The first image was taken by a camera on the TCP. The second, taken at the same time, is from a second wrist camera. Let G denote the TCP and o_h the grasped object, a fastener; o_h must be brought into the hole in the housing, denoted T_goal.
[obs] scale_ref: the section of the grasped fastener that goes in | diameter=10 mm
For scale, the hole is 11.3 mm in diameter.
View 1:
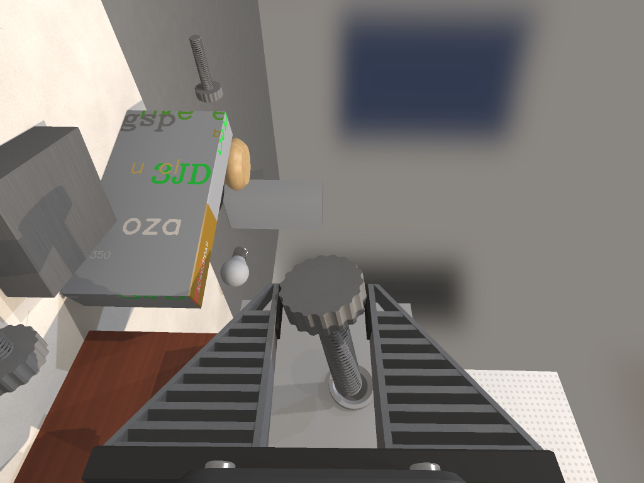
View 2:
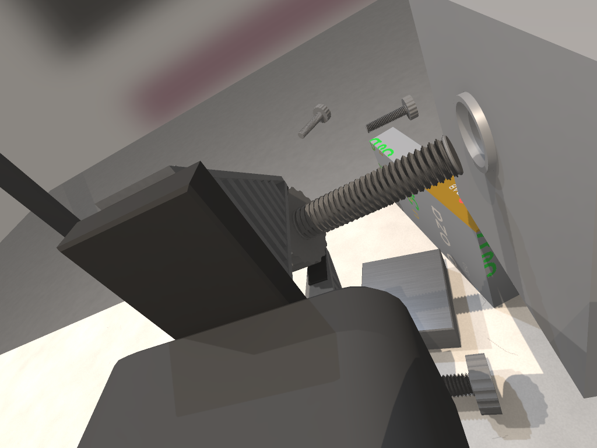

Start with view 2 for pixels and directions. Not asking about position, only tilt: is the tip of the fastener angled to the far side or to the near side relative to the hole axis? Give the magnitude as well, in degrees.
Near side, 15.2°
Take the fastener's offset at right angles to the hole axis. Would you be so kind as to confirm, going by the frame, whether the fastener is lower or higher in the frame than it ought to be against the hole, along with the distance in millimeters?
Lower, 3 mm
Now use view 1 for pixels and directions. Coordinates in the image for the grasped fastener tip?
[348, 384]
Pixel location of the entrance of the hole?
[352, 383]
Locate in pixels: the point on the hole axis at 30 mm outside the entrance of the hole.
[359, 347]
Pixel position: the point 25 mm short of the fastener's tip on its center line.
[336, 341]
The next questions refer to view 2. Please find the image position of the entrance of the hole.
[469, 135]
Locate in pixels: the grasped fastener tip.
[454, 154]
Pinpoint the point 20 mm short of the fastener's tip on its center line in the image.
[374, 191]
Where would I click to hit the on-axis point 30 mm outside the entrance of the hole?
[342, 187]
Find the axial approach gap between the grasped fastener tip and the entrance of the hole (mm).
4 mm
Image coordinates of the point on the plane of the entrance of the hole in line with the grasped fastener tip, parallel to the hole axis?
[474, 146]
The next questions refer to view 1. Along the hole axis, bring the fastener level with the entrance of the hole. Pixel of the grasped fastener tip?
[348, 388]
